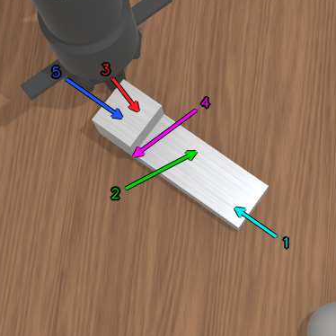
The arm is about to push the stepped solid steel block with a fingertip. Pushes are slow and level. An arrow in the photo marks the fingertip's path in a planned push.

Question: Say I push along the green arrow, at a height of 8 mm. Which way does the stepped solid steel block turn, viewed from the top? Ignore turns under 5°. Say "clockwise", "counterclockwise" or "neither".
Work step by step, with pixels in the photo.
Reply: The push goes from (126, 188) to (194, 152).
In the photo, it goes mostly right.
The center of mass is at (168, 147).
The push's line passes below the center of mass.
Pushing right, below the center of mass, turns it counterclockwise.
Answer: counterclockwise
